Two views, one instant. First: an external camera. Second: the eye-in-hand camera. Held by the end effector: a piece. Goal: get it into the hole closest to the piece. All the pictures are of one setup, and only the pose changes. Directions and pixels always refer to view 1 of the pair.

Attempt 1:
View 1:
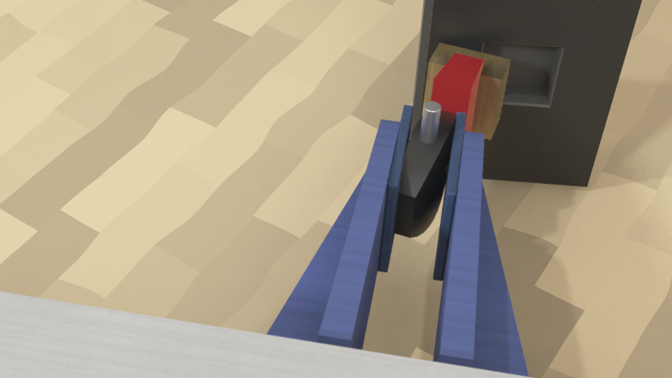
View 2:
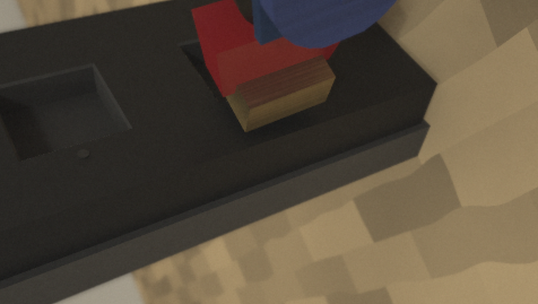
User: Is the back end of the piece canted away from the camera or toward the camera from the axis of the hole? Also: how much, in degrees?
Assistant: Toward, 9°

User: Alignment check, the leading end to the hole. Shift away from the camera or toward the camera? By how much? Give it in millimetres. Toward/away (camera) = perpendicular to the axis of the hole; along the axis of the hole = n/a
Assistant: Away, 2.7 mm

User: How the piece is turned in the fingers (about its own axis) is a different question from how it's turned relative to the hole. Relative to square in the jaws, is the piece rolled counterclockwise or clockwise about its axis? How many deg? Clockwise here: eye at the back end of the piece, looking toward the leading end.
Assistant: 0°

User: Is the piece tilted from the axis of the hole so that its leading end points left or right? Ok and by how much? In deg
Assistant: Right, 15°

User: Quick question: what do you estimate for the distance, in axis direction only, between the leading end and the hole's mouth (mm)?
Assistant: 4.1 mm

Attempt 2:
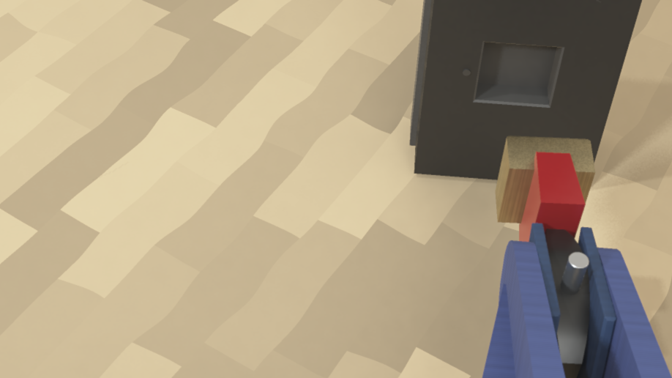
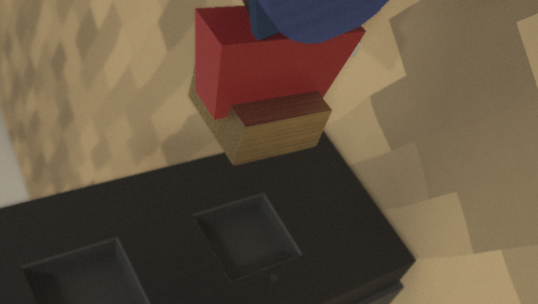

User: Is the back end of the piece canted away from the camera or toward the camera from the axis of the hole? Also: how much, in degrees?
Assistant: Away, 3°

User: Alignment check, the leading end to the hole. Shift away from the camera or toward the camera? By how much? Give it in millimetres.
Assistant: Away, 6.3 mm

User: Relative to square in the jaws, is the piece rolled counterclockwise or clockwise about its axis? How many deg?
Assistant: 0°

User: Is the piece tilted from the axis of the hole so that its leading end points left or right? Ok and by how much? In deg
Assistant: Left, 2°

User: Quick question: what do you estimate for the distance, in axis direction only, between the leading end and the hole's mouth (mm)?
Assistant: 38.1 mm

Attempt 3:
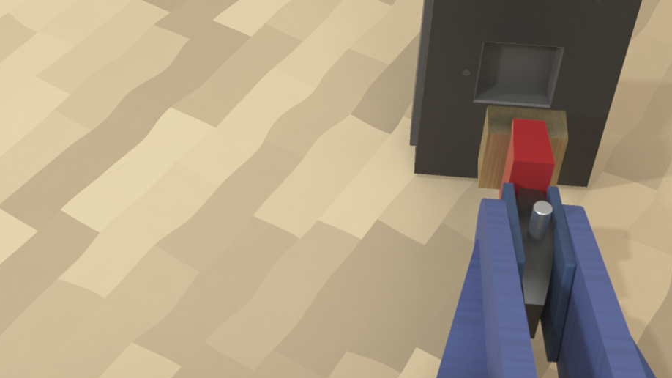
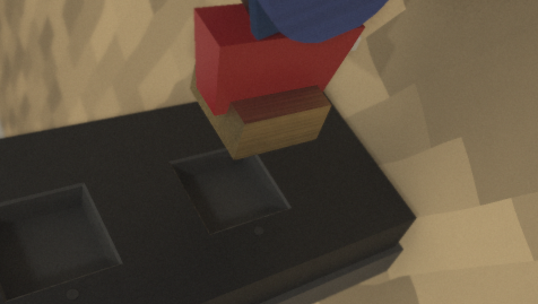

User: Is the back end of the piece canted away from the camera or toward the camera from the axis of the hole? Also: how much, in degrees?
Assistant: 0°

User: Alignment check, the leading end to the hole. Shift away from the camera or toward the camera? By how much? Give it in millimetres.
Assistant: 0.0 mm

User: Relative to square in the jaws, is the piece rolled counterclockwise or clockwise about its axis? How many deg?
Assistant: 0°

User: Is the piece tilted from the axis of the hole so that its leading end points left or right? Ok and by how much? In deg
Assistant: 0°

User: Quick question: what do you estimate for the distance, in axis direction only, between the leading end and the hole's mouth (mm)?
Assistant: 21.6 mm

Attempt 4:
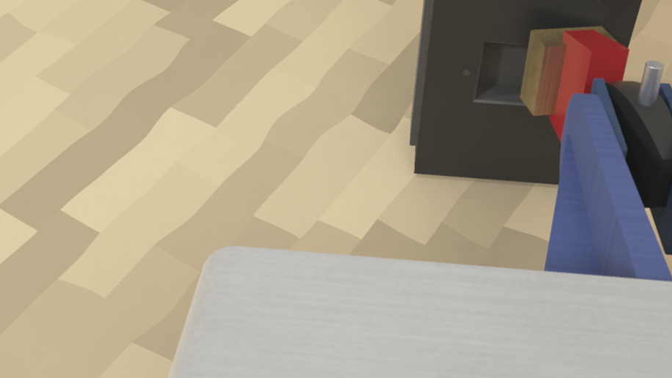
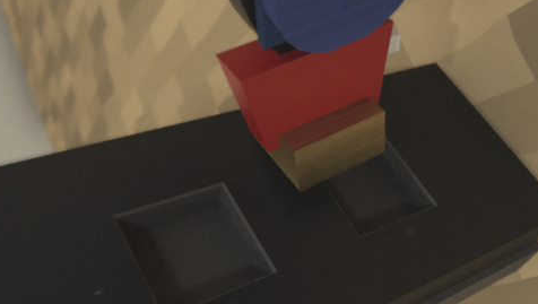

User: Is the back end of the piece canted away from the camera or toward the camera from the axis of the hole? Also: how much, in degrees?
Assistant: Toward, 10°

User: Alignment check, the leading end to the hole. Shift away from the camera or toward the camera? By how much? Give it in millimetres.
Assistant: Away, 7.3 mm

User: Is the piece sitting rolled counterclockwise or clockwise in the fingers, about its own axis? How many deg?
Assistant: 0°

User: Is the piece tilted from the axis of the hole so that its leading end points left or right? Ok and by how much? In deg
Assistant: Left, 19°

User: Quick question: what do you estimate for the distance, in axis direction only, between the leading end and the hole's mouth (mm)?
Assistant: 4.5 mm

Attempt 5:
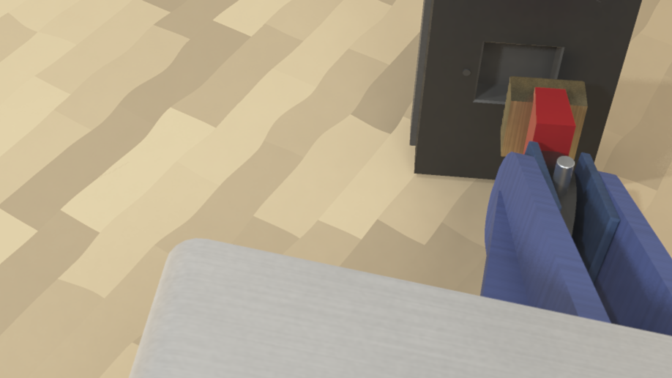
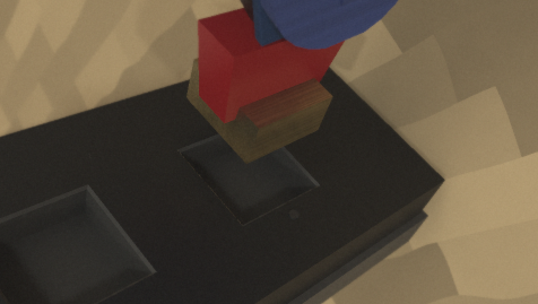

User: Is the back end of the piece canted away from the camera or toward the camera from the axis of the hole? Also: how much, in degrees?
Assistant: Toward, 2°

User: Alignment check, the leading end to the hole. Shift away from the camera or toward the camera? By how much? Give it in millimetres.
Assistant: Toward, 4.6 mm

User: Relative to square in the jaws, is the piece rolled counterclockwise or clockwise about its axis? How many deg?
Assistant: Counterclockwise, 11°

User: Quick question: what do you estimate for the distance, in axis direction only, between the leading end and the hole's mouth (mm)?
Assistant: 6.8 mm
